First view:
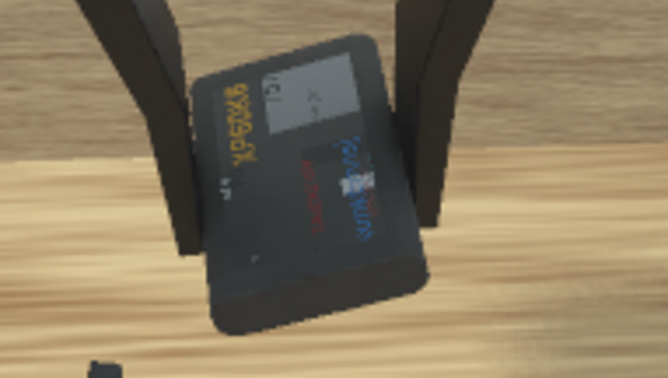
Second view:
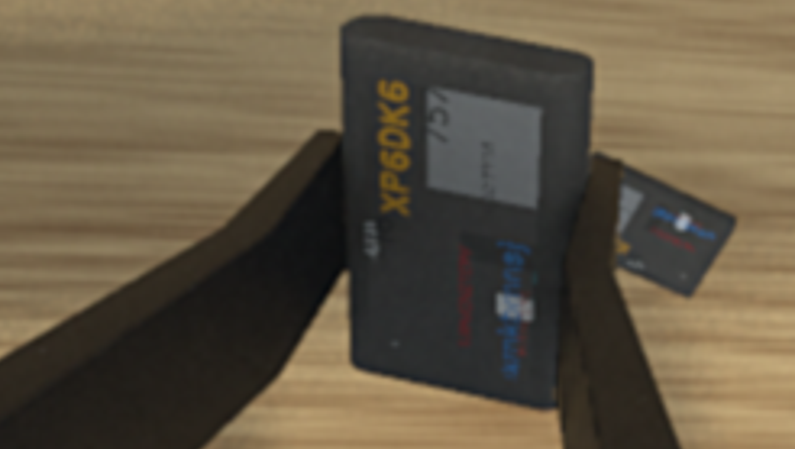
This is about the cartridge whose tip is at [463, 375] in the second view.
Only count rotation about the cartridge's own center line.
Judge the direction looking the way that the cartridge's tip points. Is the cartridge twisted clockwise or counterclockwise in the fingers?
Clockwise
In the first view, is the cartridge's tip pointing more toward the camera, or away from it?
Toward
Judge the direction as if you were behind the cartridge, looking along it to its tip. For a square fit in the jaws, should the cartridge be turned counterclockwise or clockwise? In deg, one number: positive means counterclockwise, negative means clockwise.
12
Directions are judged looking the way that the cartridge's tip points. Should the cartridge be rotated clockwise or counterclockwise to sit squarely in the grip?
Counterclockwise
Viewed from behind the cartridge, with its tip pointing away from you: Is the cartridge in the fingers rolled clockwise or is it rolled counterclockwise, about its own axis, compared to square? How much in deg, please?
Clockwise, 12°
